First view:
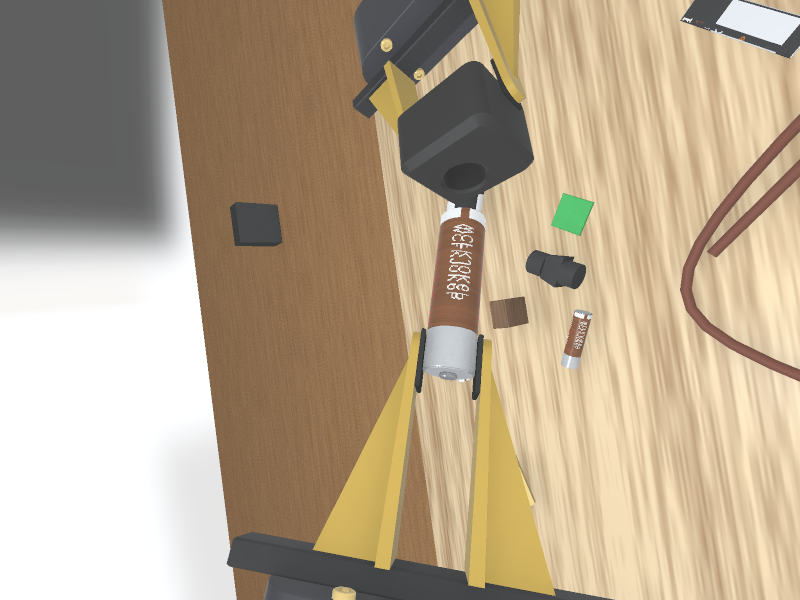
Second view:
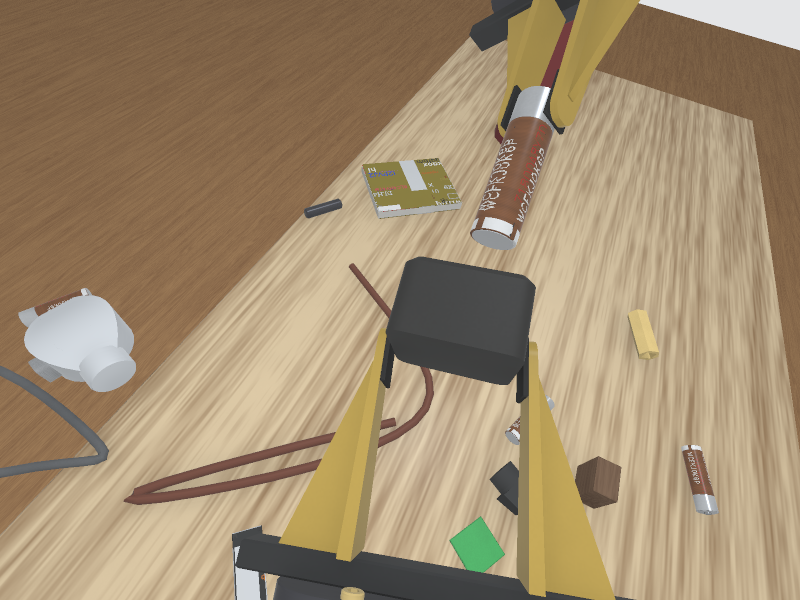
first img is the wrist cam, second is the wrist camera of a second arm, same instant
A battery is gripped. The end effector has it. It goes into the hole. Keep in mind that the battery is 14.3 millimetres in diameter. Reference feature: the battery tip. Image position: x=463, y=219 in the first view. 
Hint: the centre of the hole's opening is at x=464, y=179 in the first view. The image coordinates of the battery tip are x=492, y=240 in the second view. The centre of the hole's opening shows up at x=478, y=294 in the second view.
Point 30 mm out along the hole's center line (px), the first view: x=476, y=259
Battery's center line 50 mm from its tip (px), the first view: x=448, y=373
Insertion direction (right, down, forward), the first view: [-0.06, -0.94, 0.34]
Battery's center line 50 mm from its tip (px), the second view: x=539, y=101
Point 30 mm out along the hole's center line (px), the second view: x=496, y=211
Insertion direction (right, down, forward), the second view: [-0.26, 0.90, -0.35]
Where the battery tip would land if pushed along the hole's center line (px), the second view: x=482, y=290
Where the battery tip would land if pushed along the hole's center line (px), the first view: x=457, y=176
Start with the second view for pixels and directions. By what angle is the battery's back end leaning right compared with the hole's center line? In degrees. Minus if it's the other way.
7
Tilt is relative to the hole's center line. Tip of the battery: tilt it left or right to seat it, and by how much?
Right by 7°
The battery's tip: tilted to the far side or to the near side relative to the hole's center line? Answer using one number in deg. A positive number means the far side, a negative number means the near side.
10
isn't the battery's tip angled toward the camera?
no
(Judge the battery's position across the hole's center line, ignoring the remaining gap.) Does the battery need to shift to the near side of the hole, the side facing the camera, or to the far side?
far
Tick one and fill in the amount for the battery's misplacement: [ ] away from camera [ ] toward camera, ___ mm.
Toward camera, 3.4 mm
